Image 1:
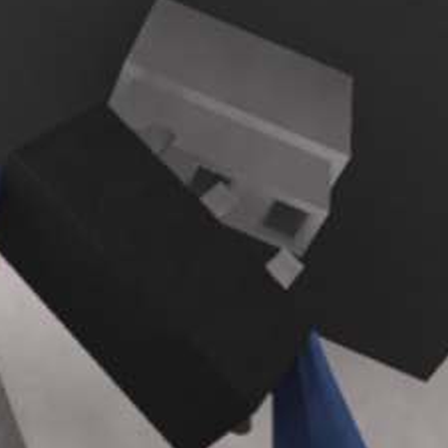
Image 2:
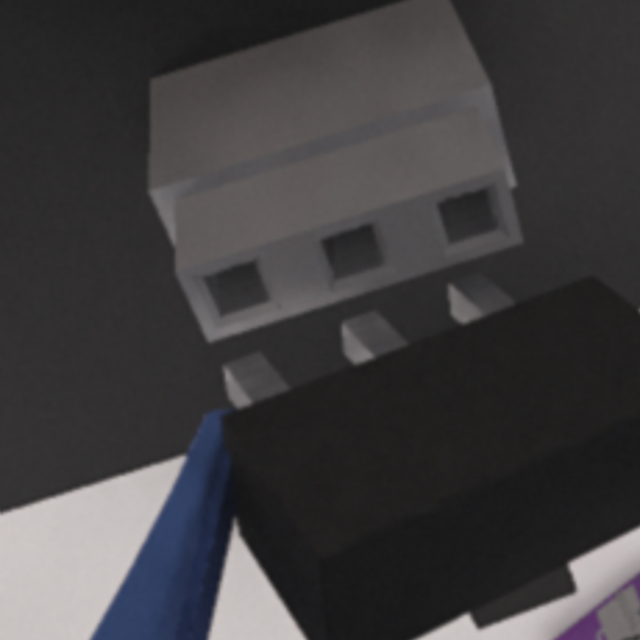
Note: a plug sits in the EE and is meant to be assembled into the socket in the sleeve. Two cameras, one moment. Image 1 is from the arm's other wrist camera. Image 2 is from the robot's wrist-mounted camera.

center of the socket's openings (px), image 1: [208, 189]
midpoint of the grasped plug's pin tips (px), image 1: [222, 198]
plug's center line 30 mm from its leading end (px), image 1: [100, 307]
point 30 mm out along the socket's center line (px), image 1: [168, 339]
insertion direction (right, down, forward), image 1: [0.23, -0.49, 0.84]
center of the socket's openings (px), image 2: [354, 256]
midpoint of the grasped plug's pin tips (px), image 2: [359, 331]
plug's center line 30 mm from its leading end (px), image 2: [537, 519]
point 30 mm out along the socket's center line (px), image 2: [402, 472]
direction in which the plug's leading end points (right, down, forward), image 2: [-0.52, -0.42, 0.74]
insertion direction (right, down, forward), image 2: [-0.20, -0.53, 0.82]
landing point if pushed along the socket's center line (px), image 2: [351, 292]
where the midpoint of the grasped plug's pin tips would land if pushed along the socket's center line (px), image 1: [228, 172]
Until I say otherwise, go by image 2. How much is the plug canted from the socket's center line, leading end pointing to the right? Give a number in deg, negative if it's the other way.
-20
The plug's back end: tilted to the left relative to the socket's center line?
no
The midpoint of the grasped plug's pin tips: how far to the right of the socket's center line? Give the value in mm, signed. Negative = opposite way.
-1.0
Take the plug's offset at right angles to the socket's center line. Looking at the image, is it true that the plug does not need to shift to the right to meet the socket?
No
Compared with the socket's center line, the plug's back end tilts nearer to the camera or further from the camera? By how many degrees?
nearer, 1 deg
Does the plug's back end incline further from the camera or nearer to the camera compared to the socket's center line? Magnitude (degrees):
nearer, 1 deg
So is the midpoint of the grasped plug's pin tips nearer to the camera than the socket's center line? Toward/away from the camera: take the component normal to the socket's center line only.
no
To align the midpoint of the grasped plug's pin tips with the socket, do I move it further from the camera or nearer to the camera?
nearer
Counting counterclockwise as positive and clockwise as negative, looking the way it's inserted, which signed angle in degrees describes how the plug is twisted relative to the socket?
-13°
